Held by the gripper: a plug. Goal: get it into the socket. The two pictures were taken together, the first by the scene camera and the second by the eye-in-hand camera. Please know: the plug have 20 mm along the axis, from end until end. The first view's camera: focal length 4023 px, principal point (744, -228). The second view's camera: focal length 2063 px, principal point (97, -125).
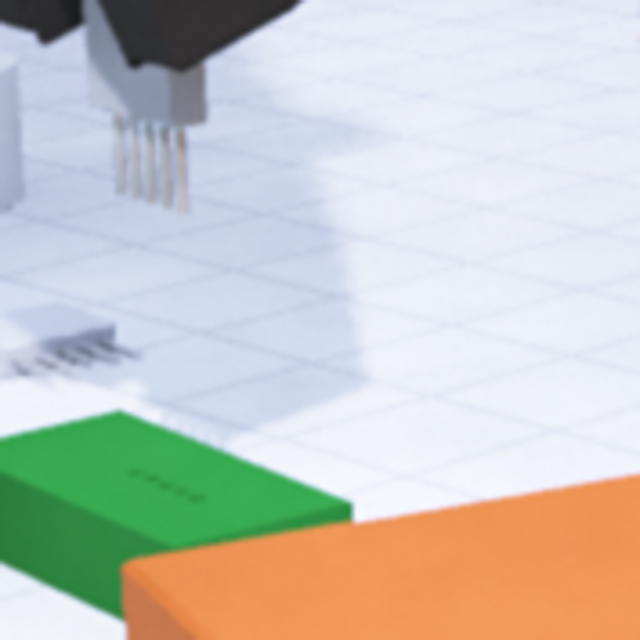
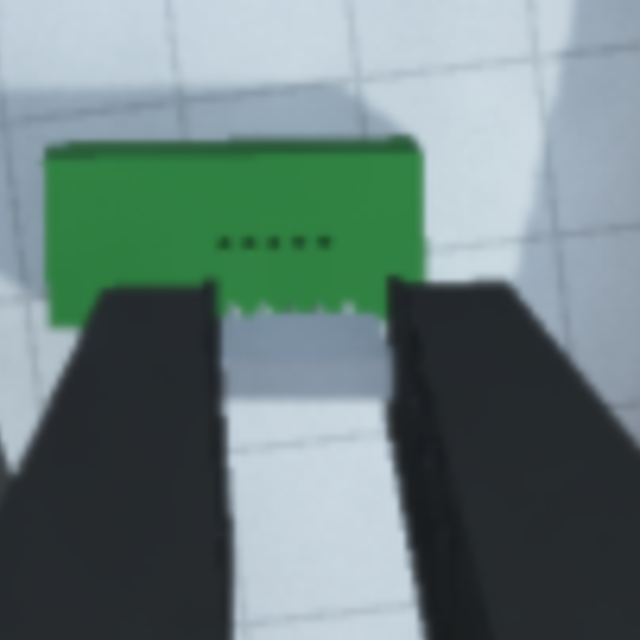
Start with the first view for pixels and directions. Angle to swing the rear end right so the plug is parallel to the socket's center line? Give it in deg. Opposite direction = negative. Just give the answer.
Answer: 0
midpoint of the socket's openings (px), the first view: (166, 484)
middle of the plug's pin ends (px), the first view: (152, 203)
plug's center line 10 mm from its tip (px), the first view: (146, 87)
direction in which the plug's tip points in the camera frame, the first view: [0.03, 0.99, 0.13]
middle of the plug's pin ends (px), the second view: (289, 309)
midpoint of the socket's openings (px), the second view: (274, 243)
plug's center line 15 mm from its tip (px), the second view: (301, 359)
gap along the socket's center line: 24.7 mm
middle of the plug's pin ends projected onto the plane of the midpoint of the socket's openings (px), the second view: (274, 242)
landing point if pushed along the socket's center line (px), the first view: (166, 484)
